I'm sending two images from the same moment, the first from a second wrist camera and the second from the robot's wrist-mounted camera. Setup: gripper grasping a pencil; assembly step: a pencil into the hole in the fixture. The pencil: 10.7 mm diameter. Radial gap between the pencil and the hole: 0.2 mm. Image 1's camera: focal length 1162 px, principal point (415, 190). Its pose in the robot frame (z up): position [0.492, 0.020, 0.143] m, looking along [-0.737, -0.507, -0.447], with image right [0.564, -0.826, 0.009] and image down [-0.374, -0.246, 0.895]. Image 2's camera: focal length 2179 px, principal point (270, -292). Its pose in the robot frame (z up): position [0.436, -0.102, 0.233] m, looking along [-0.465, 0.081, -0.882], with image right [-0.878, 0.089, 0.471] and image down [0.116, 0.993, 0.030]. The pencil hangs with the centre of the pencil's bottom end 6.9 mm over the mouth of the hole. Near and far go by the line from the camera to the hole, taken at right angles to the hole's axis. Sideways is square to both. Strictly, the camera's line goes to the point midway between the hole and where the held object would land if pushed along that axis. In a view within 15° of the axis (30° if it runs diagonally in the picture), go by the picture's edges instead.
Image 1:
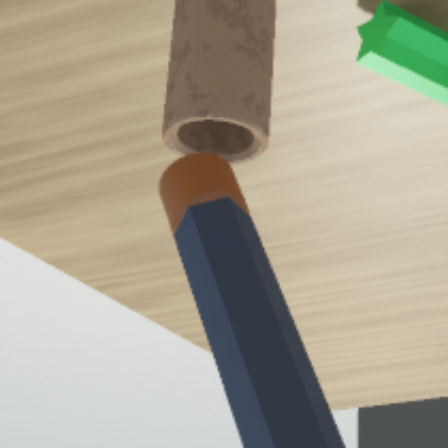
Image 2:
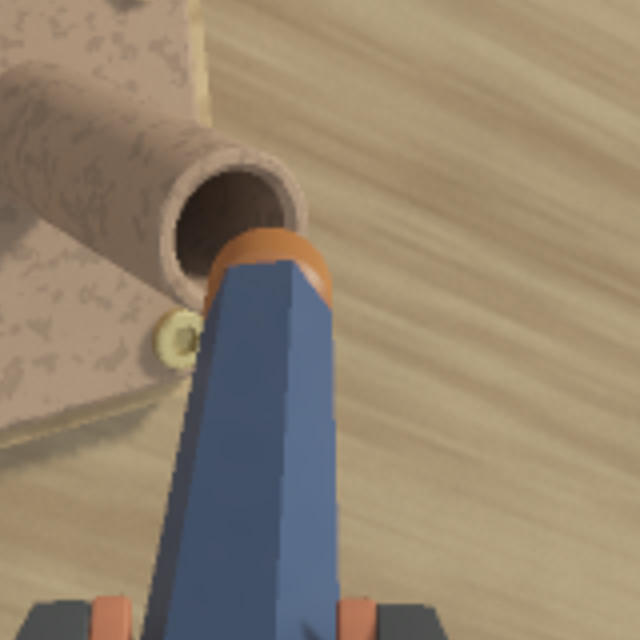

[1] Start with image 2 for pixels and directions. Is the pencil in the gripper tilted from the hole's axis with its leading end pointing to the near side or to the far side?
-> far side
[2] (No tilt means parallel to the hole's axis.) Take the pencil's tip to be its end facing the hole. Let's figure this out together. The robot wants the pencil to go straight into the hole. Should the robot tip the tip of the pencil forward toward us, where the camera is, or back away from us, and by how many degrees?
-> Forward toward us, 27 degrees.
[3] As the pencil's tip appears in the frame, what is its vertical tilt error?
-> Tip tilted up
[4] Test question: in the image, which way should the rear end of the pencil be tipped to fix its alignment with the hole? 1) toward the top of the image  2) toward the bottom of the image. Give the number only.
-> 1
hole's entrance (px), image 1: (215, 142)
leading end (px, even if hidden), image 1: (194, 178)
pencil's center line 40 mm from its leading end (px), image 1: (272, 389)
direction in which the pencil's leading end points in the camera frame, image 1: [-0.36, -0.62, 0.70]
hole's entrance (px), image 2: (234, 234)
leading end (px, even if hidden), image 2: (269, 286)
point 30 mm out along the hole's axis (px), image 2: (412, 329)
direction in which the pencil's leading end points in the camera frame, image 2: [0.02, 0.01, 1.00]
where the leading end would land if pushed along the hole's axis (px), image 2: (233, 266)
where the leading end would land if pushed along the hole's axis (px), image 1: (198, 135)
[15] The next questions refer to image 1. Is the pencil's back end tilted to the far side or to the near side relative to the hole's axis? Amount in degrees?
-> near side, 25°
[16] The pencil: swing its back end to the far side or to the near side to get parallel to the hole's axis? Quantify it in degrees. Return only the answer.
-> far side, 25°
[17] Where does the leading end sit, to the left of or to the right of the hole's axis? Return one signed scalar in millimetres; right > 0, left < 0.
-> -2
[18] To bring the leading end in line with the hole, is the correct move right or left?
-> right
